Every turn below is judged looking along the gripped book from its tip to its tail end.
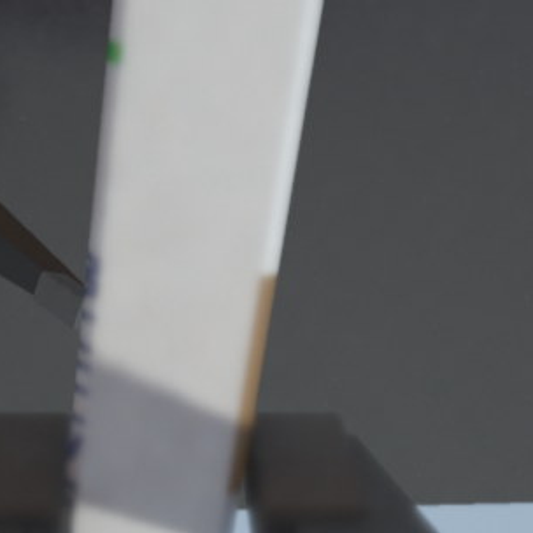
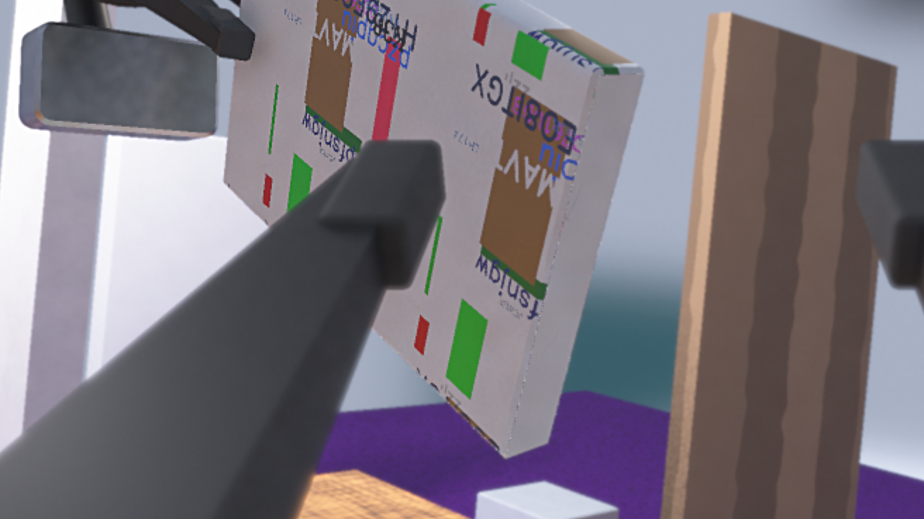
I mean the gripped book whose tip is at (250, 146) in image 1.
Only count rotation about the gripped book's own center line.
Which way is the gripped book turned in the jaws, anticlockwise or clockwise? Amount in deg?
Anticlockwise, 7°
